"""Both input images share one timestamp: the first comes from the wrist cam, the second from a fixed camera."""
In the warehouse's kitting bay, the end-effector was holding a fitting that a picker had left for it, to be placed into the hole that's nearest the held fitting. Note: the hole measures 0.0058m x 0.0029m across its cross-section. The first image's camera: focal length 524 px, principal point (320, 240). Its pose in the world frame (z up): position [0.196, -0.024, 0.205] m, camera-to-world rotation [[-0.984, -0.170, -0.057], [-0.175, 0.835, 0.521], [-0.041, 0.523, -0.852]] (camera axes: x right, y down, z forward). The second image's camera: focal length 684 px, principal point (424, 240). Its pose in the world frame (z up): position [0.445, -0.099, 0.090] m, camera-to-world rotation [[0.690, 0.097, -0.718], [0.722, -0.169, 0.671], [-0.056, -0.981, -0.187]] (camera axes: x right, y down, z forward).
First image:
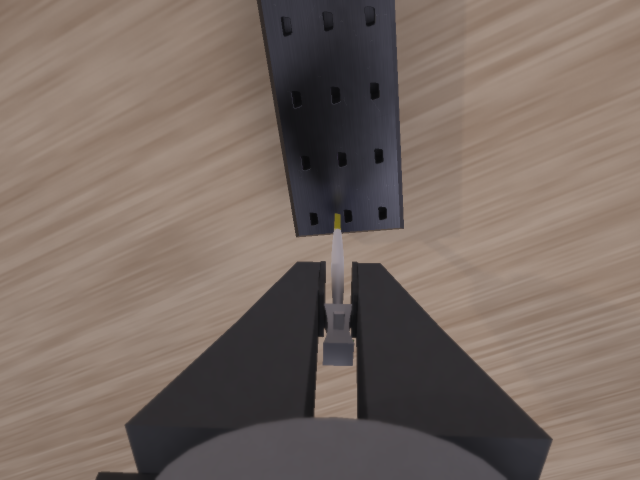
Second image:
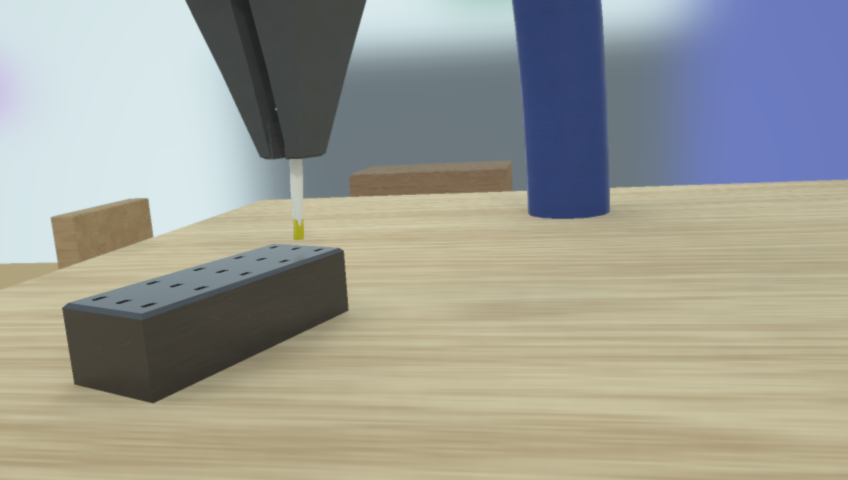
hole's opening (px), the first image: (348, 216)
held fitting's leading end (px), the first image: (337, 218)
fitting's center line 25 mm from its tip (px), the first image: (337, 261)
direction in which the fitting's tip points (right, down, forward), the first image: [0.02, -0.60, 0.80]
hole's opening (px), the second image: (295, 248)
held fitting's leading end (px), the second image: (298, 239)
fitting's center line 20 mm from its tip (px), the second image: (297, 196)
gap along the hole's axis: 5 mm
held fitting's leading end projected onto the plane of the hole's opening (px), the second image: (299, 249)
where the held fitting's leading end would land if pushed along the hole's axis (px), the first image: (337, 212)
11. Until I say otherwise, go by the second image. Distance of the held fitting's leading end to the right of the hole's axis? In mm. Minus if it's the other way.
+2
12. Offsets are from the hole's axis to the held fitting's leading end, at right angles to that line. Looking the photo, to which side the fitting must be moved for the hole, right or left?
Left
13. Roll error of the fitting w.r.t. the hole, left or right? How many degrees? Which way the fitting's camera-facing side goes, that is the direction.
left, 8°
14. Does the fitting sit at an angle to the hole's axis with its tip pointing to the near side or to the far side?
near side
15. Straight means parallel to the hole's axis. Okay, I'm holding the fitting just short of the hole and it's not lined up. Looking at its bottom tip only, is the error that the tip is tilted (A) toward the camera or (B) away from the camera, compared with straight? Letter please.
A
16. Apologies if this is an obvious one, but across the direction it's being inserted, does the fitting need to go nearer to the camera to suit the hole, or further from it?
further
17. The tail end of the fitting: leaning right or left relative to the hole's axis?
right
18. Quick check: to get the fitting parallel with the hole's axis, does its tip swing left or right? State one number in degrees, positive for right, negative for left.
+3
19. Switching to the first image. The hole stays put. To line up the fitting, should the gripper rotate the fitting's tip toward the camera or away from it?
Rotate the tip 5° away from the camera.
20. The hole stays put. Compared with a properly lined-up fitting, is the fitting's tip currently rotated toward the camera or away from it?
The tip is rotated 5° toward the camera.
